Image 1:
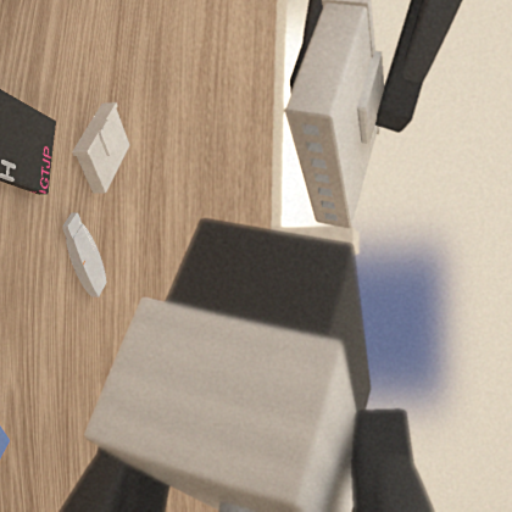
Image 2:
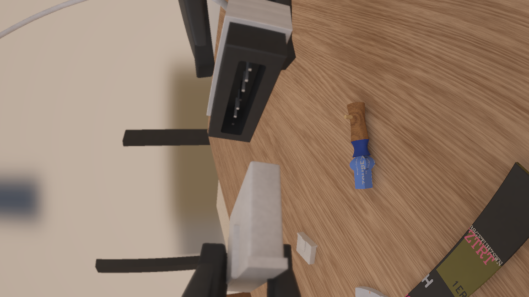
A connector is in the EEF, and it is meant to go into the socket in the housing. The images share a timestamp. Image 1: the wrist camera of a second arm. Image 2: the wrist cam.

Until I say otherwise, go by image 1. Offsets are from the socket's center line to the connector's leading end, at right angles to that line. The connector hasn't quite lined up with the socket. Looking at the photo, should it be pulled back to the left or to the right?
It should be pulled back to the right.
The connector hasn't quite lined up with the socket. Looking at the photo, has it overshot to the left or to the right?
It has overshot to the left.
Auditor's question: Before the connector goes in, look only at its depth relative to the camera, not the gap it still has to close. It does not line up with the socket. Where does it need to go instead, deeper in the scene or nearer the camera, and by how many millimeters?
Nearer the camera, 6.9 mm
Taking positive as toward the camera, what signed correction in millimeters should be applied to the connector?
+6.9 mm
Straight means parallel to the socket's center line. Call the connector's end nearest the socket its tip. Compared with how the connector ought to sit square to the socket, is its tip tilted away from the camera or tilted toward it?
Away from the camera
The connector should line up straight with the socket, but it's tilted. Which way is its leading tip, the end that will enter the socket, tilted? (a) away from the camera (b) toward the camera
a
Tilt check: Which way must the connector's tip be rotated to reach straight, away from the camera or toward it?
The tip must be rotated 6° toward the camera.
